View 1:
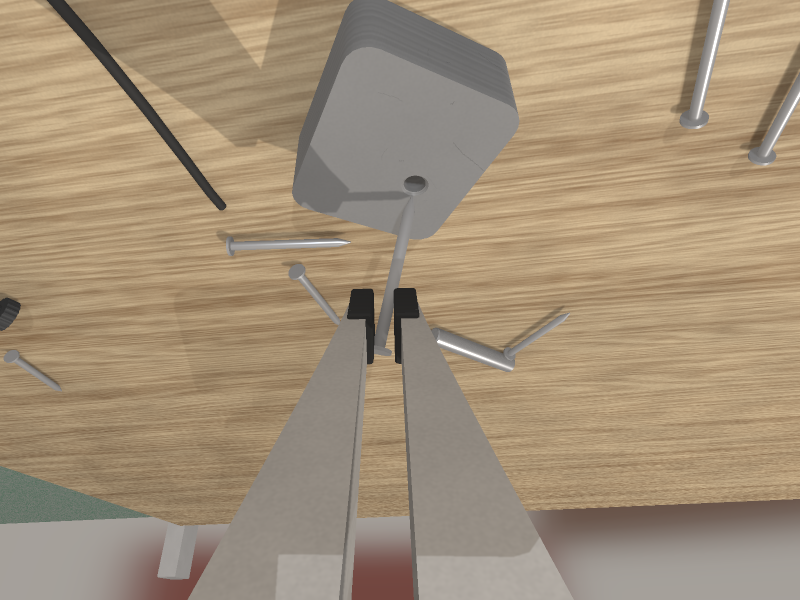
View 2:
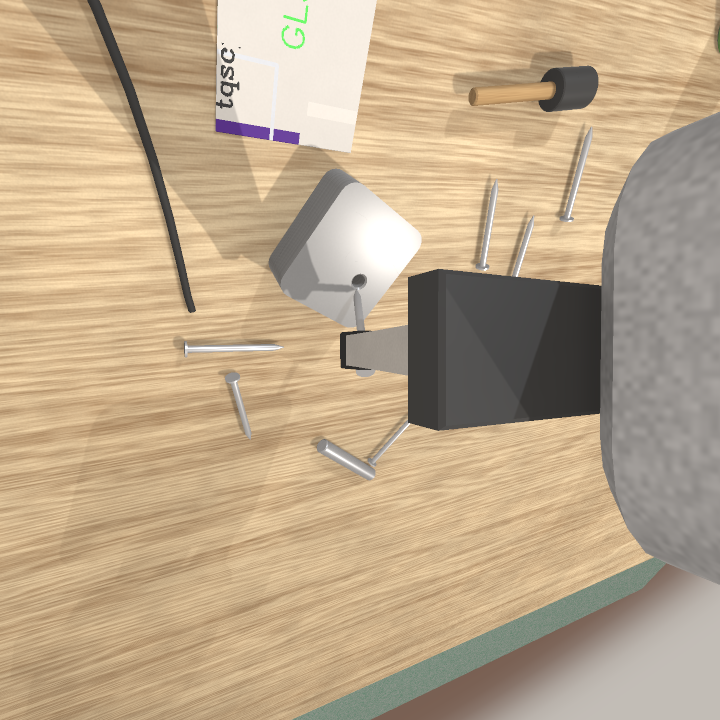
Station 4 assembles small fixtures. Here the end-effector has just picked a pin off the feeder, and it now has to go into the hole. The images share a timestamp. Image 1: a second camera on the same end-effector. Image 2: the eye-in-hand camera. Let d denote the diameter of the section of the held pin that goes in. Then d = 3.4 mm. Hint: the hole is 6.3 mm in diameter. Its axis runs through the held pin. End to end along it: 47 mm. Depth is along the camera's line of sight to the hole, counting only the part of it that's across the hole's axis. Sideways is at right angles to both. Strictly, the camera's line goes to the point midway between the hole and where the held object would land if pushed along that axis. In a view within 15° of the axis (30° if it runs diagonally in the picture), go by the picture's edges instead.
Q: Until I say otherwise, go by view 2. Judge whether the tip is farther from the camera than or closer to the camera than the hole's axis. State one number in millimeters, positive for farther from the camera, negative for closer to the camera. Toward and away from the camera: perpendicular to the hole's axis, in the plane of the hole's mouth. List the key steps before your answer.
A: View 2: tip at x=356, y=289, hole at x=359, y=281
View 1: tip at x=412, y=195, hole at x=414, y=185
Let g be the gap along the axis, d the offset away from view 2's camera, and s the offset to the right in view 2
s ≈ -3.2 mm
In view 2 it looks 1.6 mm out along the axis: 0.57 g + 0.82 d + 0.01 s = 1.6
In view 1 it looks -0.8 mm across the axis (right is positive): 0.73 d + 0.69 s = -0.8
Solving: g = 0.1 mm, d = 1.9 mm
=> 1.9

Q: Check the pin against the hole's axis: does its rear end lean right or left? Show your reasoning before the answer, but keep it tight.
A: Tip at x=356, y=289
30 mm back along its center line: x=361, y=338
If it were straight, that would be at x=384, y=322
The difference has a component of 27.2 px left
At about 2.49 px/mm, that's 27.2 / 2.49 = 10.9 mm
Its rear end leans asin(10.9 / 30) = 21° that way, so its tip points right
=> left
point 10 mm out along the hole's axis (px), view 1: x=416, y=211
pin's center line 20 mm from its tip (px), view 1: x=398, y=258
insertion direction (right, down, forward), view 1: [-0.02, -0.84, 0.54]
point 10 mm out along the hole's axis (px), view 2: x=367, y=291
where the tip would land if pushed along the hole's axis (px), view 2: x=356, y=289
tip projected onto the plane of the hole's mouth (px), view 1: x=412, y=195

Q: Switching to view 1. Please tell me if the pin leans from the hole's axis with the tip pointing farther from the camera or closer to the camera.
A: closer

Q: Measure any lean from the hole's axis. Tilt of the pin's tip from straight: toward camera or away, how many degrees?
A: Toward, 16°
